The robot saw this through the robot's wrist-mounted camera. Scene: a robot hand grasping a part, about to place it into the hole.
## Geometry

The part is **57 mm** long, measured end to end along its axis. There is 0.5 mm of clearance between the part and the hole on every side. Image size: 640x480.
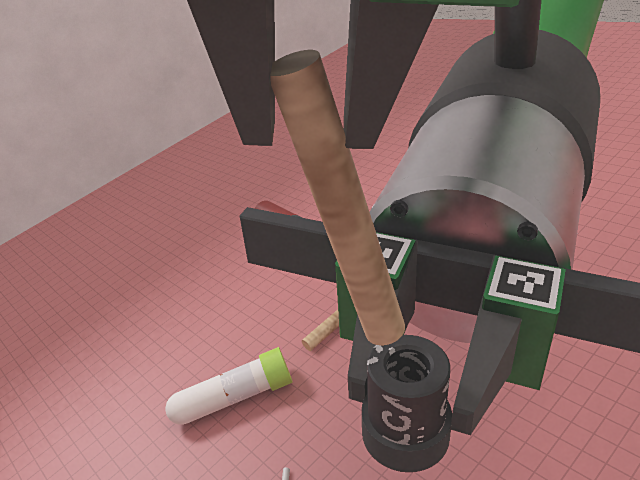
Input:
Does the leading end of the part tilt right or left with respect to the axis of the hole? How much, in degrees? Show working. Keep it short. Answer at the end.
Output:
Leading end at (385, 329)
50 mm back along its center line: (307, 106)
If it were straight, that would be at (387, 89)
The difference has a component of 78.2 px left
At about 6.67 px/mm, that's 78.2 / 6.67 = 11.7 mm
Its tail end leans asin(11.7 / 50) = 14° that way, so its leading end points right
=> Right, 14°

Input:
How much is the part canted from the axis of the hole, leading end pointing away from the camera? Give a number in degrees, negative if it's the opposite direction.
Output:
+3

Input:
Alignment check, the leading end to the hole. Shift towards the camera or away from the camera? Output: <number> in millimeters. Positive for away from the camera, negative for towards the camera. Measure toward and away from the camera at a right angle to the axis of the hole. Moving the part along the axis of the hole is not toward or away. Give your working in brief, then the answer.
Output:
Leading end at (385, 329), hole at (408, 363)
Gap along the axis ≈ 10.2 mm
Pushed straight in, it lands at (384, 364)
Its miss has a component of 2.3 px towards the camera
Scale that way ≈ 3.63 px/mm
Offset = 2.3 / 3.63 = 0.6 mm
=> +0.6
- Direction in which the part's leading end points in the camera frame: [0.30, 0.76, 0.58]
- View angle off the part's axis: 44°
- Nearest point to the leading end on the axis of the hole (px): (410, 328)
